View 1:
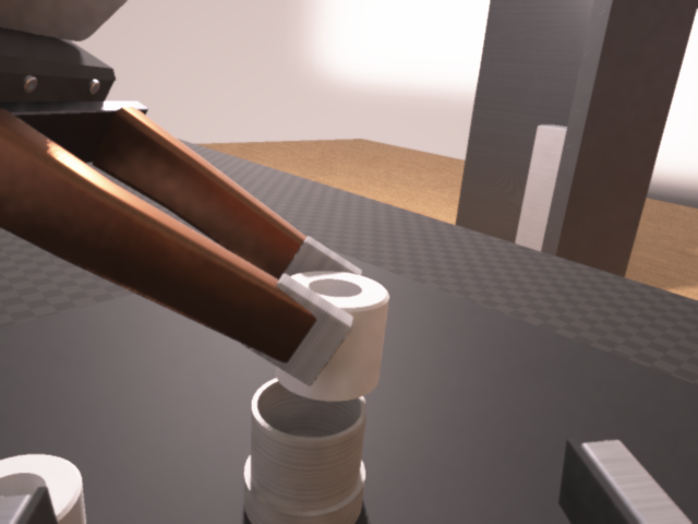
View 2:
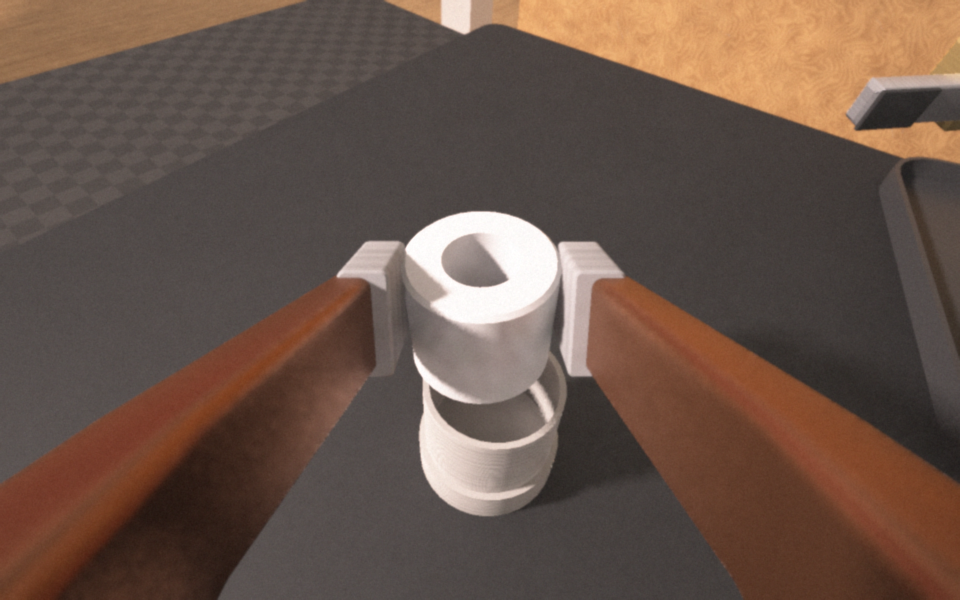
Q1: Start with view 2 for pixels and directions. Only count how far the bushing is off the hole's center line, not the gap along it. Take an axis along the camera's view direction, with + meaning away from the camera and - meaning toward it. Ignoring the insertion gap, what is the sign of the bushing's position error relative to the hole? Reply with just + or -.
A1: +

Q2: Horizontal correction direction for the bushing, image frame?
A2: right

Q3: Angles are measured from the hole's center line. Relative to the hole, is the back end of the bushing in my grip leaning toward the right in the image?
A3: No

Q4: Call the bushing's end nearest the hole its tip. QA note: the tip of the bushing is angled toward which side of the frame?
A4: Right

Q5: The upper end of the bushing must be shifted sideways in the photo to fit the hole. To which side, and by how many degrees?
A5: Right, 3°
